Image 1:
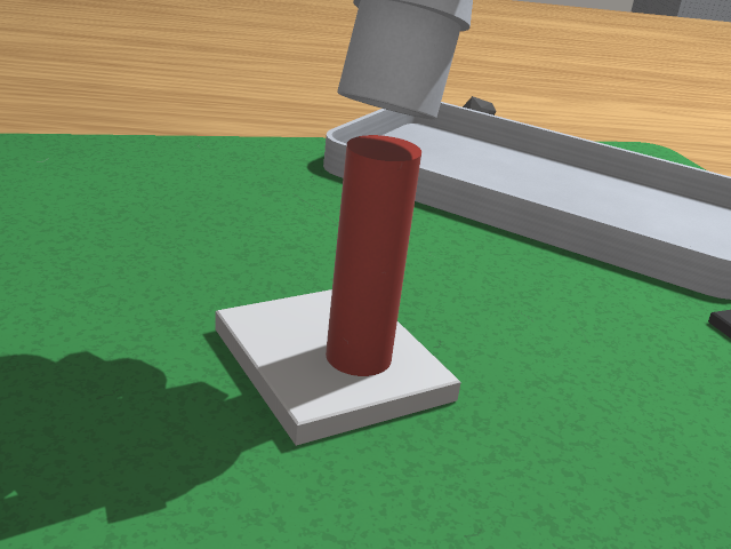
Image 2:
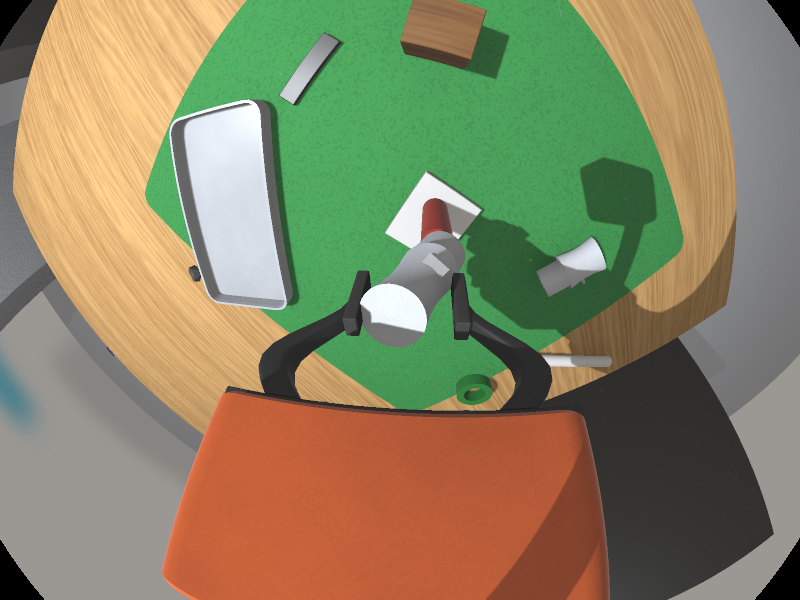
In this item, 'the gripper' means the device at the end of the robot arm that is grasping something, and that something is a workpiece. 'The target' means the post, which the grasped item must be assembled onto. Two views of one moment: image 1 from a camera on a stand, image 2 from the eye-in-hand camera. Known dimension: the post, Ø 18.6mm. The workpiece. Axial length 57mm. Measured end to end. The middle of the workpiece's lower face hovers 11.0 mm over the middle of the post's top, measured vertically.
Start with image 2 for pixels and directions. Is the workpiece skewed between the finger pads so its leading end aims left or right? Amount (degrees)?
22° right
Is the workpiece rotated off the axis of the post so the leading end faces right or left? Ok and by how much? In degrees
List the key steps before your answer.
Leading end at (442, 253)
50 mm back along its center line: (399, 307)
If it were straight, that would be at (447, 313)
The difference has a component of 48.2 px left
At about 2.66 px/mm, that's 48.2 / 2.66 = 18.1 mm
Its rear end leans asin(18.1 / 50) = 21° that way, so its leading end points right
Answer: 21° right
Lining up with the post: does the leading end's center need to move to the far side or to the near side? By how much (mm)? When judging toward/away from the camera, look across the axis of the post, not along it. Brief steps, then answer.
Image 2: leading end at (442, 253), post at (437, 244)
Image 1: leading end at (386, 106), post at (384, 147)
Let g be the gap along the axis, d the offset away from image 2's camera, and s the offset to the right in image 2
s ≈ 2.4 mm
In image 2 it looks 4.5 mm out along the axis: 0.42 g + 0.91 d - 0.02 s = 4.5
In image 1 it looks 9.7 mm out along the axis: 0.95 g + 0.1 d - 0.31 s = 9.7
Solving: g = 11.0 mm, d = -0.1 mm
Answer: 0.1 mm to the far side
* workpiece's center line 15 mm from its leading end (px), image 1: (403, 43)
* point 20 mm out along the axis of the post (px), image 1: (394, 66)
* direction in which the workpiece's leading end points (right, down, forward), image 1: [-0.25, 0.96, 0.13]
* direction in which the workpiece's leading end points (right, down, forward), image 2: [0.44, -0.52, 0.73]
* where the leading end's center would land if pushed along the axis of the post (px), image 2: (441, 244)
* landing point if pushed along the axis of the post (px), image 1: (381, 150)
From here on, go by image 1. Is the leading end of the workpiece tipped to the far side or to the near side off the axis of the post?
near side
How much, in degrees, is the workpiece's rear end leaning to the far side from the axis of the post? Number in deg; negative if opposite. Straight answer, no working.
20
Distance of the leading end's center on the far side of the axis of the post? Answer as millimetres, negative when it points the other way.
-2.3
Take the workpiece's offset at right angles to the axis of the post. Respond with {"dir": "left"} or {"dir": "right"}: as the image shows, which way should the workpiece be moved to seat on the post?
{"dir": "right"}
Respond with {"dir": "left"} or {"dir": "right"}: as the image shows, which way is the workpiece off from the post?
{"dir": "left"}
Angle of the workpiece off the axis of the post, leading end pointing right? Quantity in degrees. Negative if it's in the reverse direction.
-8
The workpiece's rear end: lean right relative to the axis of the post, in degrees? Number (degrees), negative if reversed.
8
